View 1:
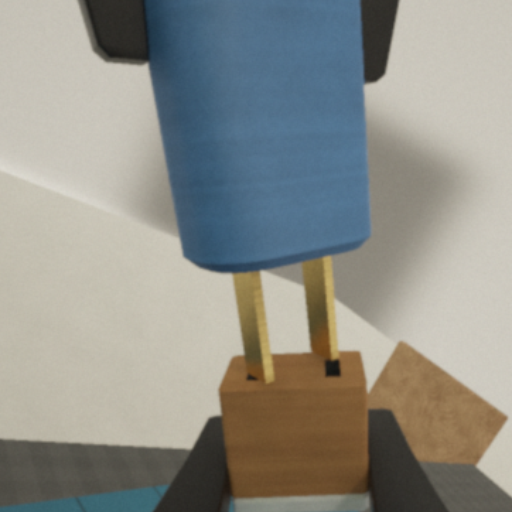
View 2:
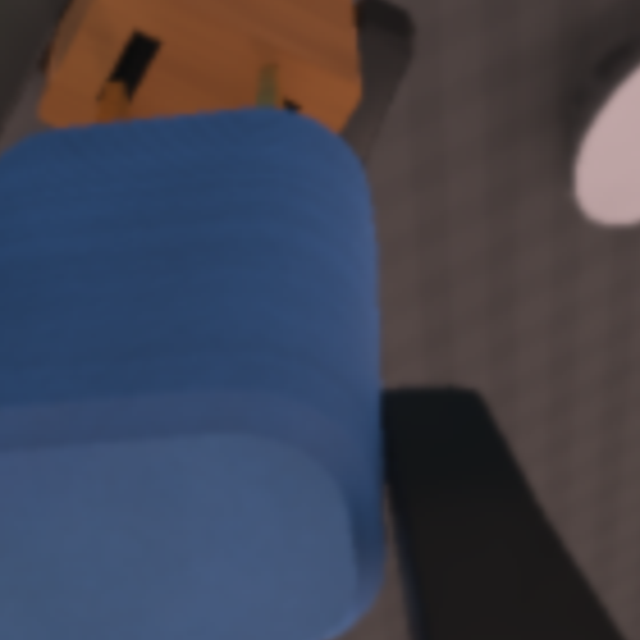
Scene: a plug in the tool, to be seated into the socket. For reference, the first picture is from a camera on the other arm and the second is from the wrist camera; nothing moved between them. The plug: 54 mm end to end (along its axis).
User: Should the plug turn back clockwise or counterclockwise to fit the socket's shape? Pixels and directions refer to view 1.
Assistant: clockwise
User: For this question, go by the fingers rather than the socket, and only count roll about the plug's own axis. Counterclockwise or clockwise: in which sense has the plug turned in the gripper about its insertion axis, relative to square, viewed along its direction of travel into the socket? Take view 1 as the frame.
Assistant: Counterclockwise
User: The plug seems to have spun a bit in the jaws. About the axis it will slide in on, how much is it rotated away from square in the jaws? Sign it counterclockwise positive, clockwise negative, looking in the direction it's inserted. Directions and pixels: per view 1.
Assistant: 6.5°
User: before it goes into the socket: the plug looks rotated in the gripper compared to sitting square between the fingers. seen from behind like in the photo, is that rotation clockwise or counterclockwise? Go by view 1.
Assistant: counterclockwise
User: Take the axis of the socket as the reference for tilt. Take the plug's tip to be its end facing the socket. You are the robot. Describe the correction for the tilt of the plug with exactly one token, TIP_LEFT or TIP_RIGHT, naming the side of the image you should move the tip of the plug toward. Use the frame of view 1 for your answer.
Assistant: TIP_LEFT
